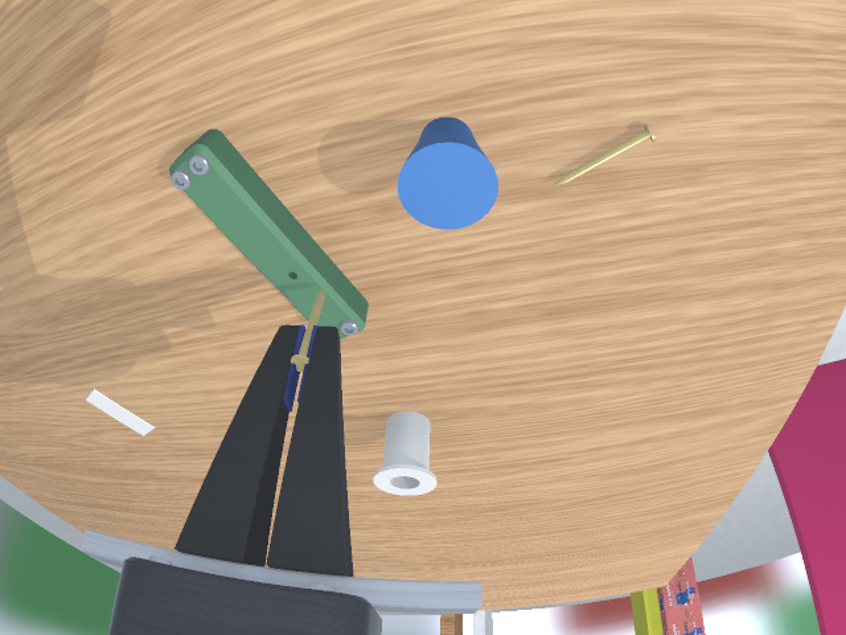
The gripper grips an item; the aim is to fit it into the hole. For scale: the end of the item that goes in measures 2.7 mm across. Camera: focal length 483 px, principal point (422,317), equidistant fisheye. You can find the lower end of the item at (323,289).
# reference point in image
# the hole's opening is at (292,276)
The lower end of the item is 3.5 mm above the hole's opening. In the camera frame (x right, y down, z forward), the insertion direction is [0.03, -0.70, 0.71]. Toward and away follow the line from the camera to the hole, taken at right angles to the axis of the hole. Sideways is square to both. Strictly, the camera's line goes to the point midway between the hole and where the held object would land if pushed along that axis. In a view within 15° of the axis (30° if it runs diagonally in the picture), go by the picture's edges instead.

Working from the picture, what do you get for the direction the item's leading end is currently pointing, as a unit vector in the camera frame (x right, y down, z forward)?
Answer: [0.03, -0.64, 0.76]
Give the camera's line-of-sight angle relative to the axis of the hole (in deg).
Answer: 43 deg
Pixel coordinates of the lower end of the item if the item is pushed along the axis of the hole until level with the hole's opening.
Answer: (325,282)
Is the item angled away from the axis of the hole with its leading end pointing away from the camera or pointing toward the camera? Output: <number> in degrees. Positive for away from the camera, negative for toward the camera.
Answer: 4
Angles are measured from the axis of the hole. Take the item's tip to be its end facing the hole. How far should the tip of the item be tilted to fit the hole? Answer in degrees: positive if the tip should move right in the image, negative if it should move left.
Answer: -2°
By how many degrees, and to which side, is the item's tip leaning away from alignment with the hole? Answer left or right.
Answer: 2 degrees, right
